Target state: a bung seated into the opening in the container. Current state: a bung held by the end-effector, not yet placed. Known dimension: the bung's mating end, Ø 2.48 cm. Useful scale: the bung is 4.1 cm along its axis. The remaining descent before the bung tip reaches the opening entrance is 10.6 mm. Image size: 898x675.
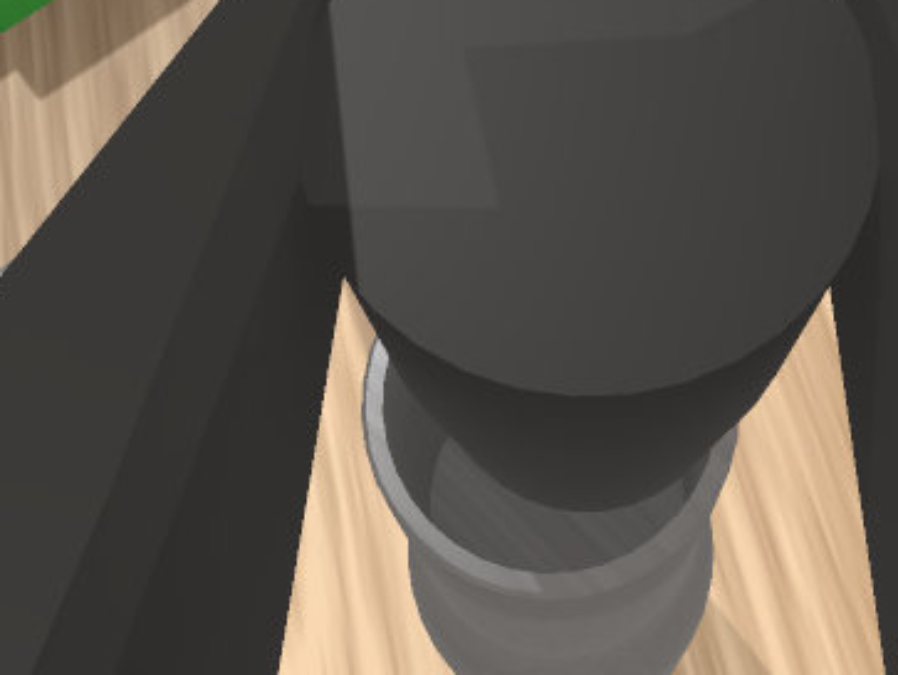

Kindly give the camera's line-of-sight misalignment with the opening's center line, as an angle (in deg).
14
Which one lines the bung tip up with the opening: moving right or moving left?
left
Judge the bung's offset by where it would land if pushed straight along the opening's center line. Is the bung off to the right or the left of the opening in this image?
The right
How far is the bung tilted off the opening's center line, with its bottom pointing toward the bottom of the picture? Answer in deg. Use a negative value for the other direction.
0
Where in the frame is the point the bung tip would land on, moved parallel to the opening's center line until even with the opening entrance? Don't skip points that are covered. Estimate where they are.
[584, 394]
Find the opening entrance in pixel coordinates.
[550, 392]
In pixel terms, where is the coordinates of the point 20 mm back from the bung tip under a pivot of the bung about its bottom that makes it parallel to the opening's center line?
[585, 259]
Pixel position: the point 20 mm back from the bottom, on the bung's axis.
[585, 259]
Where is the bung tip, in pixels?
[584, 355]
